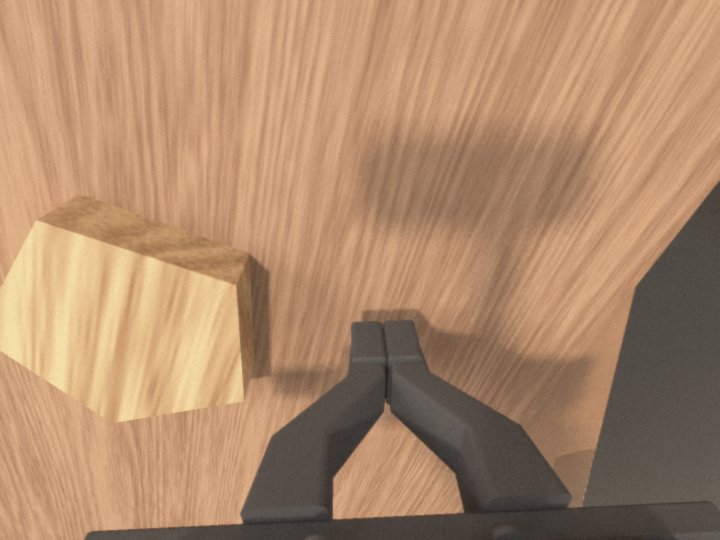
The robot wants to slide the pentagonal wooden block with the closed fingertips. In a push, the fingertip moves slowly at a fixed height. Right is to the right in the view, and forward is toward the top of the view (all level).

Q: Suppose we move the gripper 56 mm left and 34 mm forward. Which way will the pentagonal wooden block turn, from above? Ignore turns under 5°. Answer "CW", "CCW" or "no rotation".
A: CCW

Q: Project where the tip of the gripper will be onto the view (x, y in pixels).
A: (181, 258)
